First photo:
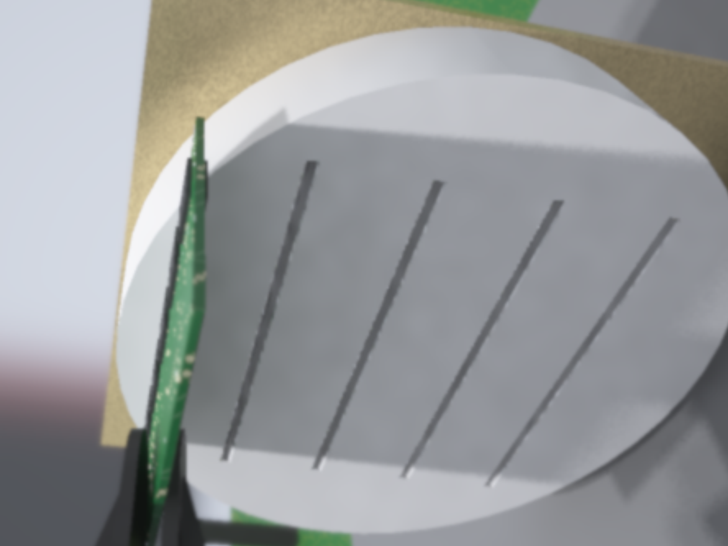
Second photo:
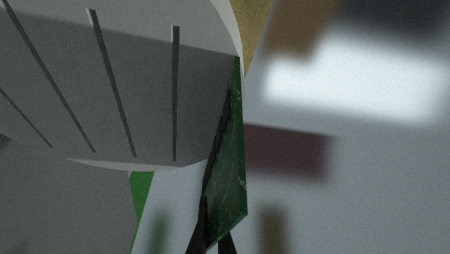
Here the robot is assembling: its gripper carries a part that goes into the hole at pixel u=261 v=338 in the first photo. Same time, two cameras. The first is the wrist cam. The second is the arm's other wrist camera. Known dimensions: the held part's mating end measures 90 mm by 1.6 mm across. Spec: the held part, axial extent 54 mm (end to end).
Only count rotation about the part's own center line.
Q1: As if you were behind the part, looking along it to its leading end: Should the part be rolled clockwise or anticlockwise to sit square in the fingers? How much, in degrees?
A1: 10 degrees anticlockwise
